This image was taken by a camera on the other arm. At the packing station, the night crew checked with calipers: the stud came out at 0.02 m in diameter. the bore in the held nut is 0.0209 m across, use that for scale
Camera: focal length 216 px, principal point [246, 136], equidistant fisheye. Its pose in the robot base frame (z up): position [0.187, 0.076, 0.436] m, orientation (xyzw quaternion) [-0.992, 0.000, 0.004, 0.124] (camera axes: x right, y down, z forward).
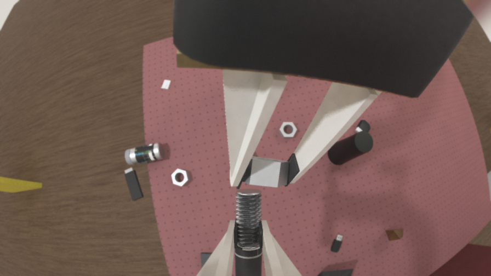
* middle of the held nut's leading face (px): [261, 182]
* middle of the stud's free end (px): [248, 190]
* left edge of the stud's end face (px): [236, 190]
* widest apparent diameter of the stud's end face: 24 px
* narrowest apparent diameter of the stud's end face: 5 px
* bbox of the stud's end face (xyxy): [236, 188, 260, 193]
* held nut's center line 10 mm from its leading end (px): [263, 168]
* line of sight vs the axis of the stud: 79 degrees
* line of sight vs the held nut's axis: 80 degrees
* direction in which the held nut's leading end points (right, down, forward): [-0.12, 0.99, -0.03]
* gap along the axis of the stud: 7.1 mm
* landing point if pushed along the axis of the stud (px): [261, 191]
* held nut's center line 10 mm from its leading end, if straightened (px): [261, 168]

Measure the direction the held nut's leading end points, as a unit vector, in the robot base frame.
[-0.12, -0.97, -0.21]

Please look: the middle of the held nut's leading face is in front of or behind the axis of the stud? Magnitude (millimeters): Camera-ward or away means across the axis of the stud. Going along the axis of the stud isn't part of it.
Unclear from this view: probably between 5.0 mm in front and 12.0 mm behind. I'd look again from closer, or from another side.

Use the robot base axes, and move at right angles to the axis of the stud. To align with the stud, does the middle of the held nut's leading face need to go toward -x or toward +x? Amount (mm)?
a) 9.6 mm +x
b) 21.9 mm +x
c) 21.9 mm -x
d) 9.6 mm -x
d

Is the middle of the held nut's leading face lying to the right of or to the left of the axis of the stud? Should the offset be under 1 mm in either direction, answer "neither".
right

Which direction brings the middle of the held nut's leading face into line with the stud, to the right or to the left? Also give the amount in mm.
left, 9.7 mm

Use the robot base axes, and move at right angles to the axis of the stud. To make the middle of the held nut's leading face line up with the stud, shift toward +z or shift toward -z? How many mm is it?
Hard to tell from this view: probably between 13.0 mm -z and 5.0 mm +z. A closer look or another angle would help.

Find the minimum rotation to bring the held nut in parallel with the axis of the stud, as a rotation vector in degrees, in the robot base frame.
[-2, -1, 7]

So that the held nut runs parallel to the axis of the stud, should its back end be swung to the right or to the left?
left
